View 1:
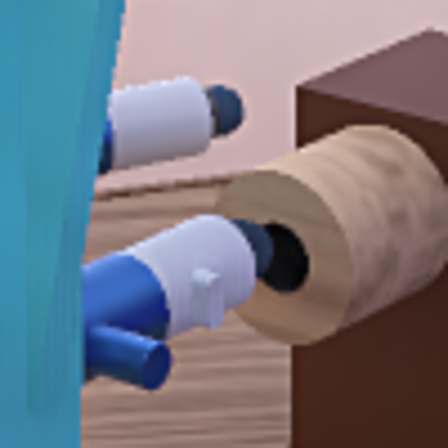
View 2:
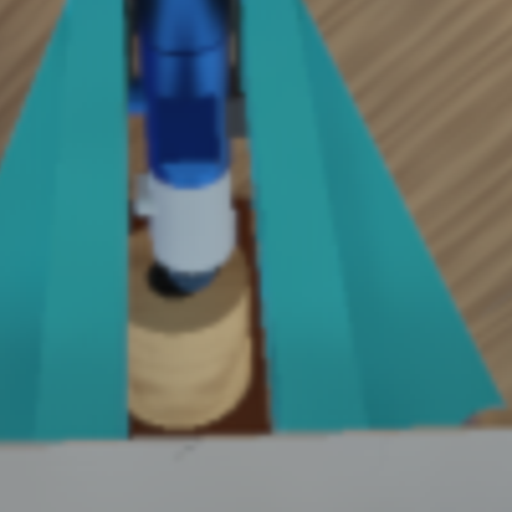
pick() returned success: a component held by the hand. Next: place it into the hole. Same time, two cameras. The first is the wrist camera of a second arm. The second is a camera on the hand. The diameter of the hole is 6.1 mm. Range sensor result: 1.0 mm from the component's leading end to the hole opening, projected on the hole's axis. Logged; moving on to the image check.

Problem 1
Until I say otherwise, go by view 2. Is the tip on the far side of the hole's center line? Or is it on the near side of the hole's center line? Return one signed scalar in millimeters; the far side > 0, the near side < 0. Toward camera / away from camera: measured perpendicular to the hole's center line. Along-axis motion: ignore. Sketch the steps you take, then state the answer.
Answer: View 2: tip at (193, 276), hole at (175, 276)
View 1: tip at (254, 245), hole at (279, 258)
Let g be the gap along the axis, d the offset away from view 2's camera, and s the offset to the right in view 2
s ≈ 1.9 mm
In view 2 it looks -0.1 mm out along the axis: 0.68 g + 0.73 d - 0.01 s = -0.1
In view 1 it looks -1.9 mm across the axis (down is positive): 0.84 d - 0.54 s = -1.9
Solving: g = 1.0 mm, d = -1.0 mm
So: -1.0
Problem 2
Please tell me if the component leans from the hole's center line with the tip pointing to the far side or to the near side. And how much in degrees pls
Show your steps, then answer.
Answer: Tip at (193, 276)
30 mm back along its center line: (184, 52)
If it were straight, that would be at (184, 52)
The difference has a component of 0.0 px to the near side
At about 6.79 px/mm, that's 0.0 / 6.79 = 0.0 mm
Its tail end leans asin(0.0 / 30) = 0° that way
So: 0 degrees
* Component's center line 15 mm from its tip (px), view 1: (140, 298)
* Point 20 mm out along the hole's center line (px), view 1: (127, 330)
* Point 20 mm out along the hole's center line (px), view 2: (168, 133)
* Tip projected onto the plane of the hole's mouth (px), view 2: (194, 283)
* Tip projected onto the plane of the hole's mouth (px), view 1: (261, 241)
